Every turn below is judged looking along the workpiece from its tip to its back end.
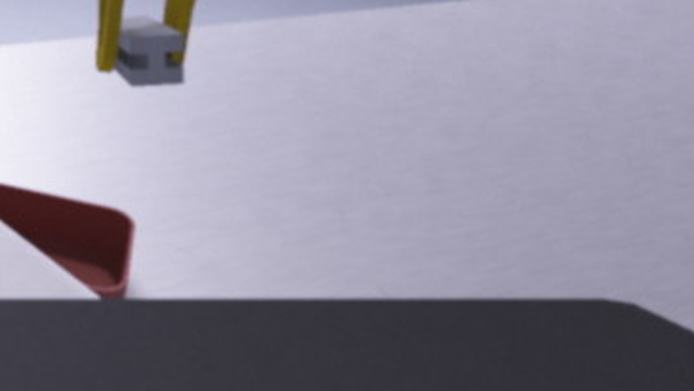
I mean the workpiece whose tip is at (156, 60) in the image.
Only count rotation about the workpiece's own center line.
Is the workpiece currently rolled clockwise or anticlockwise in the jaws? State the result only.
anticlockwise
